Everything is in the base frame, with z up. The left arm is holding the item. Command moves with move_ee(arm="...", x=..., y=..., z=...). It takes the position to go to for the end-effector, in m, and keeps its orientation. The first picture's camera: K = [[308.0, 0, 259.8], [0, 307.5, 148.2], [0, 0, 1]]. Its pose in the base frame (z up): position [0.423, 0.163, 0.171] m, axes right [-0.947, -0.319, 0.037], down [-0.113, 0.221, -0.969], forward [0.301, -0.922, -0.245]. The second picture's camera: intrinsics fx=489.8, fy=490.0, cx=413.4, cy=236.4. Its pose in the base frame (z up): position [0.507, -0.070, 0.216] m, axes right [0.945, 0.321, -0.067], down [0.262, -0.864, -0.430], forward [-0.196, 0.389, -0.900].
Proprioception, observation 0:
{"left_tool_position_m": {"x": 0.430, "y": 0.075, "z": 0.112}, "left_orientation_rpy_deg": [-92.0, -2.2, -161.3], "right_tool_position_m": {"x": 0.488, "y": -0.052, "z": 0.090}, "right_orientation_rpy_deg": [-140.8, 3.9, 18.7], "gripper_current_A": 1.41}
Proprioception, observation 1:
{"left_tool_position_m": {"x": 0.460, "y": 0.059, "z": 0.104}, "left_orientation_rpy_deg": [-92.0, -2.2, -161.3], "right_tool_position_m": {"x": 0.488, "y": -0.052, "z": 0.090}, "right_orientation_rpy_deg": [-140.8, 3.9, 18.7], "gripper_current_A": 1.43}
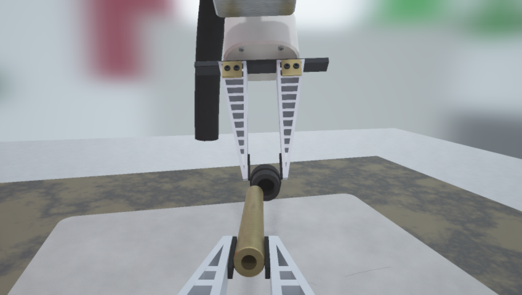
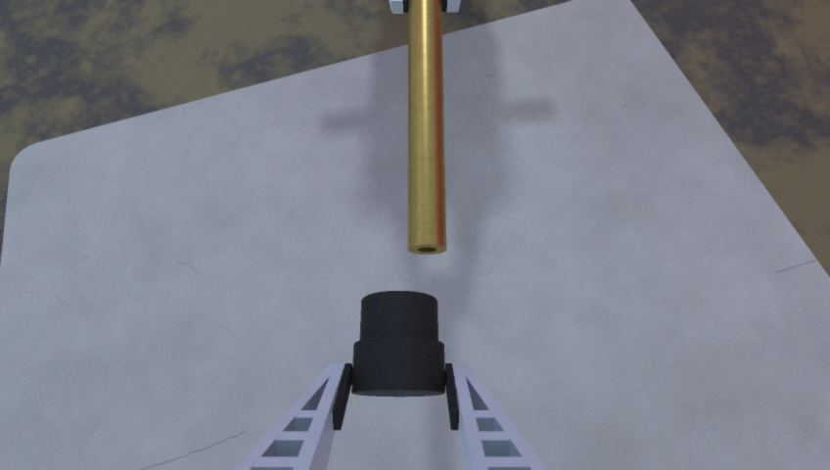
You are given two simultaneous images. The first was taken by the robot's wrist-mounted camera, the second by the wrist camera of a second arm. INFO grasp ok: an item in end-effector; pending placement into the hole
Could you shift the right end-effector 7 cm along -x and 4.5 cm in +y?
move_ee(arm="right", x=0.418, y=-0.007, z=0.090)
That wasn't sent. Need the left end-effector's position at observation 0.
{"x": 0.430, "y": 0.075, "z": 0.112}
